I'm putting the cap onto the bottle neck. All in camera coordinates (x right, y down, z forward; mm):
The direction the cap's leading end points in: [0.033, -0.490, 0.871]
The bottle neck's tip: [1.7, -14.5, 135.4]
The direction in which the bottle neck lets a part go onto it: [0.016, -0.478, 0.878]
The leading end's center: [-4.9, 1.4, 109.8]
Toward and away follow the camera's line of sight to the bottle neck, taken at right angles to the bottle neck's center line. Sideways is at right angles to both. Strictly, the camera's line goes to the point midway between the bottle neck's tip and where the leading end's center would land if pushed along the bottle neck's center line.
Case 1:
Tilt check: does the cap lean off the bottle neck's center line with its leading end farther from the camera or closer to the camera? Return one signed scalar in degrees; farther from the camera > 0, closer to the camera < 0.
-0.8

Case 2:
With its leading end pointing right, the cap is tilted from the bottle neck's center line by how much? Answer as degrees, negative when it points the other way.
0.9

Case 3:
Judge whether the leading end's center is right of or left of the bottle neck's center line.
Left

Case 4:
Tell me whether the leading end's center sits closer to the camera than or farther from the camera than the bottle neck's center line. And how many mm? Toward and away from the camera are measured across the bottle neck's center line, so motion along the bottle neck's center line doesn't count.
2.1 mm farther
